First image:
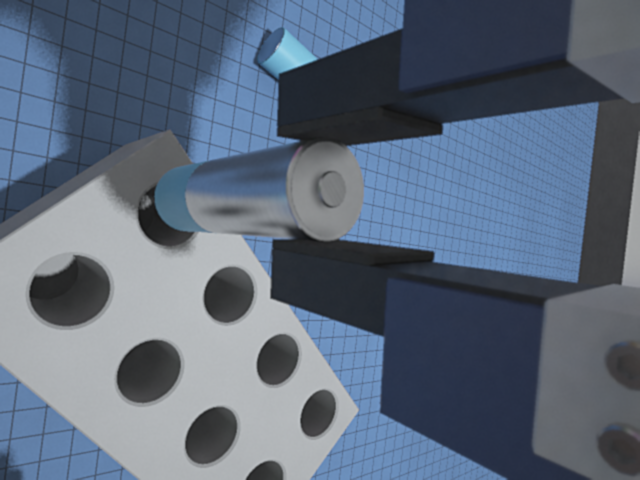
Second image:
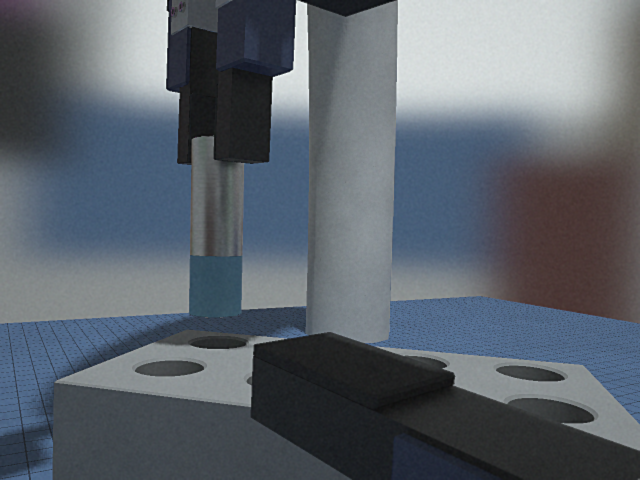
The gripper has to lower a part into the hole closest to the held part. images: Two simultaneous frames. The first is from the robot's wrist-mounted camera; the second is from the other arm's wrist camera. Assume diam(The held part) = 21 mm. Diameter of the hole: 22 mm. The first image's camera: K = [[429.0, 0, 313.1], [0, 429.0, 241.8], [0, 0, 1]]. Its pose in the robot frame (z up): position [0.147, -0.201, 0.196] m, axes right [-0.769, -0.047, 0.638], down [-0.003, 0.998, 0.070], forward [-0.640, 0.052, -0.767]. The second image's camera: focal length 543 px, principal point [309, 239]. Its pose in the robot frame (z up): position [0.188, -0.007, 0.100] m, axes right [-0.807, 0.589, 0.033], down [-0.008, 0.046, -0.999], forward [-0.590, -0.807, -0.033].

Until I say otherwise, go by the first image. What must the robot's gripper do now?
Move the part 5.4 mm toward the bottom of the picture and 1.1 mm to the near side. Then guide it straight in.

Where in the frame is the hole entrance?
[171, 214]

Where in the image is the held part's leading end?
[186, 198]

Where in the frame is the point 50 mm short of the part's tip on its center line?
[273, 193]

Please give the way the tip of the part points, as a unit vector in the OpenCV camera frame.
[-0.64, -0.05, 0.77]

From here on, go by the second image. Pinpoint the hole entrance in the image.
[218, 342]

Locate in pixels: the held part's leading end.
[215, 313]

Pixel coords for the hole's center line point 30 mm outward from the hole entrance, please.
[220, 266]

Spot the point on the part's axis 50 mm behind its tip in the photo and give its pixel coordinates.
[217, 190]

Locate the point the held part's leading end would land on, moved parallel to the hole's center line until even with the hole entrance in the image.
[214, 339]

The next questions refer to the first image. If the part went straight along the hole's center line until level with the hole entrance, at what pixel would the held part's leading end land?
[174, 199]

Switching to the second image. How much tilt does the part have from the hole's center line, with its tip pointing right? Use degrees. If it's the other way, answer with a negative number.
+1
